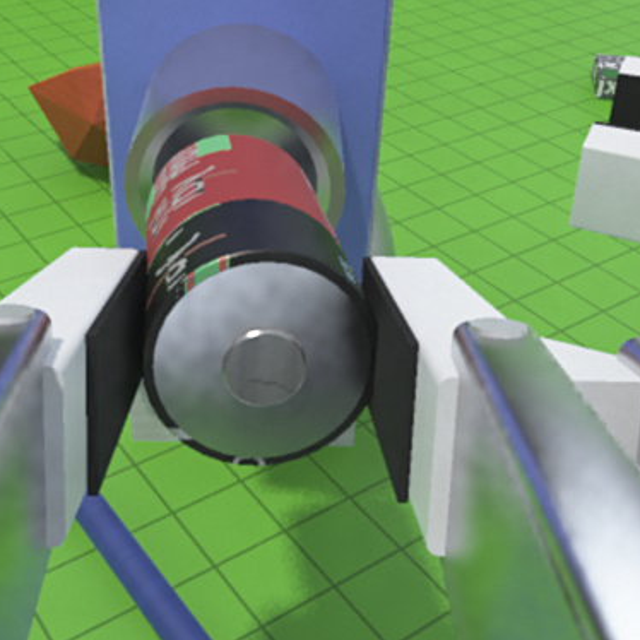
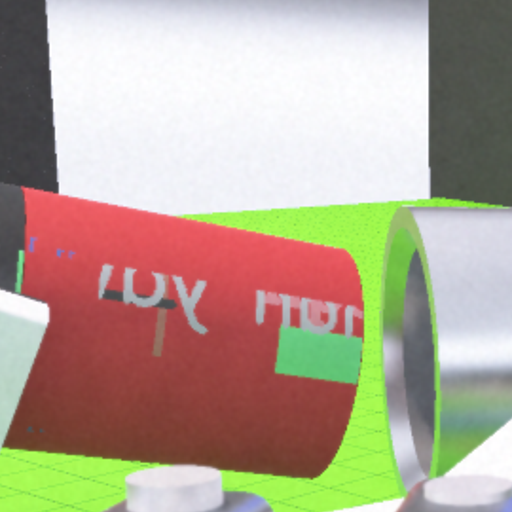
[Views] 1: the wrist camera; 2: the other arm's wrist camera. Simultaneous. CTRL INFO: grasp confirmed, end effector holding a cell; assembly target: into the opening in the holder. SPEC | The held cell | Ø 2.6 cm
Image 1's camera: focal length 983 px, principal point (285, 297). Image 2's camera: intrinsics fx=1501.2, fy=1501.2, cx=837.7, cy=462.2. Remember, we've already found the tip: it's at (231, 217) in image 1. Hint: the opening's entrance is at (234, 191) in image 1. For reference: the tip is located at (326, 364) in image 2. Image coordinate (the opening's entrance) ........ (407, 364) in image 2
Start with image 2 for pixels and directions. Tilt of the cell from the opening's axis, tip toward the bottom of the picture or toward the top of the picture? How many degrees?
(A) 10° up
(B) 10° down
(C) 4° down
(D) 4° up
B

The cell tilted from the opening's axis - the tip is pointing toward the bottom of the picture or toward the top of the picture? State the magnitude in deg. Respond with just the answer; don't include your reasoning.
Down, 10°

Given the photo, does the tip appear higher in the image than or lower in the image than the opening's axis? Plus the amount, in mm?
0 mm

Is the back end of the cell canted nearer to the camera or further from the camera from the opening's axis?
Nearer
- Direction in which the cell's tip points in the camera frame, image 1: [-0.12, -0.39, 0.91]
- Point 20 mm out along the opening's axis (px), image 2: (218, 369)
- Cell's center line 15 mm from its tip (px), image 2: (183, 343)
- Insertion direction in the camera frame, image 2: [0.90, -0.06, 0.44]
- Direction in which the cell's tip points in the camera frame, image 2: [0.81, 0.11, 0.58]
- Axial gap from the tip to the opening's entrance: 9 mm
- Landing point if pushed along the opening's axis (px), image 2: (407, 361)
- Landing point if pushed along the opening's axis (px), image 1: (234, 189)

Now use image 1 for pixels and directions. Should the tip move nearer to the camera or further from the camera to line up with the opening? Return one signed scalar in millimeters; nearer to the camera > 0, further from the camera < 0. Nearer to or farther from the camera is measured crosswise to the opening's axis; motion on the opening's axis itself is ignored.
0

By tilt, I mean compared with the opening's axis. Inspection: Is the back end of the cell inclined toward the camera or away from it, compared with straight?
The back end is inclined 12° toward the camera.

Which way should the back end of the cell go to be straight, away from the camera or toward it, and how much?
Away from the camera, 12 degrees.
